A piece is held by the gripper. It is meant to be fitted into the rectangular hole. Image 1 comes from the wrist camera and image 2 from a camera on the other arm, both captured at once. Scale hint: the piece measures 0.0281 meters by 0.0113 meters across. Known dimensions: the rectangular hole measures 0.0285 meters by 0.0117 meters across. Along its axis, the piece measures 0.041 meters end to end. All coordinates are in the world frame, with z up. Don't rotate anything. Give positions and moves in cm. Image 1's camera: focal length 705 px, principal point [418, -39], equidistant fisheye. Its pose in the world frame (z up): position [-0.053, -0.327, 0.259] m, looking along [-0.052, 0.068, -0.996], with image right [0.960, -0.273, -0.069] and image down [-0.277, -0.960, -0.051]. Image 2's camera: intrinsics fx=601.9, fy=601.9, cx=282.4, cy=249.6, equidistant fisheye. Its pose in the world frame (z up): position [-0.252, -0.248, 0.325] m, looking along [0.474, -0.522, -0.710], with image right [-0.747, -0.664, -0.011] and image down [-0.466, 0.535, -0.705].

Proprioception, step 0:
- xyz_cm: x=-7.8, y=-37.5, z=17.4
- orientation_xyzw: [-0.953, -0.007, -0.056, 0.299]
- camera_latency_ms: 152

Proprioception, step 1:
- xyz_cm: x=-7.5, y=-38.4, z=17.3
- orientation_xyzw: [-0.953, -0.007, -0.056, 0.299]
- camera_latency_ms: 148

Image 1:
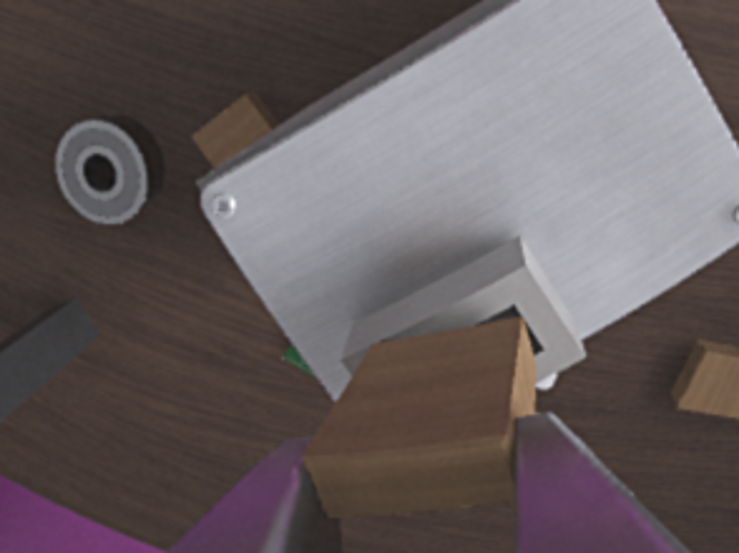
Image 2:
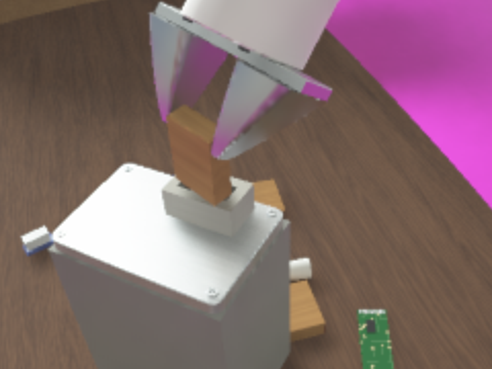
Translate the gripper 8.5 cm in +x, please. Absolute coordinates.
x=1.0, y=-38.4, z=17.3

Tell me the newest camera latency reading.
148 ms
